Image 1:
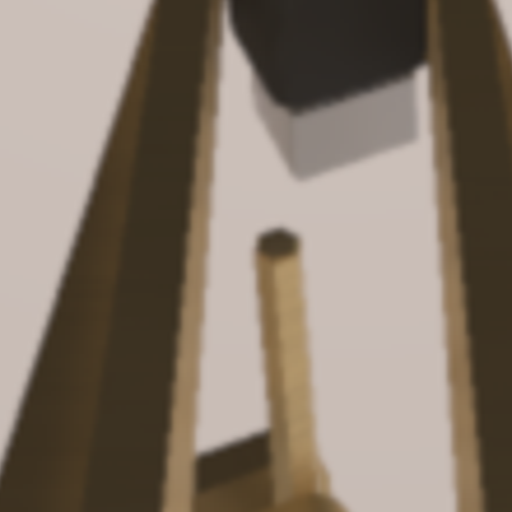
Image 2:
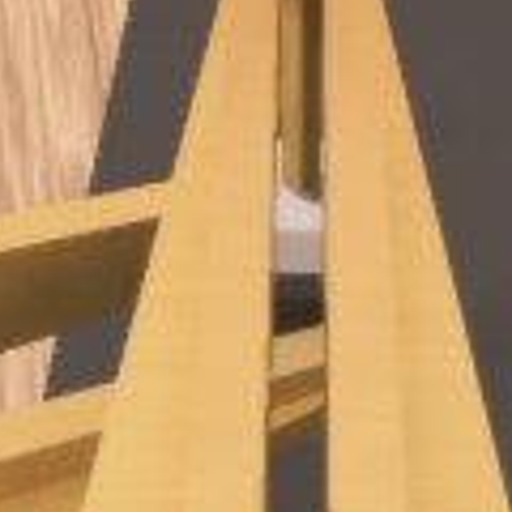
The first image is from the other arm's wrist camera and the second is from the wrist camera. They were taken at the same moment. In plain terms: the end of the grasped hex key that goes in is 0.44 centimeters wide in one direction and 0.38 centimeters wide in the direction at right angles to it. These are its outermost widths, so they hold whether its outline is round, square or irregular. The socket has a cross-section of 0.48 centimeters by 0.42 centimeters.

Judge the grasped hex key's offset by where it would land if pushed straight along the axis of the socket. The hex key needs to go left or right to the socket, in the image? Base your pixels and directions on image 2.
Right

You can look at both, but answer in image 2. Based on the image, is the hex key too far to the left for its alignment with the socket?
Yes

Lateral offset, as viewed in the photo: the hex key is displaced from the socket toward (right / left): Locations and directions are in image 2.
Left

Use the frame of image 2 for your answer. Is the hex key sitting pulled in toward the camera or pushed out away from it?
Pulled in toward the camera, 7 mm.
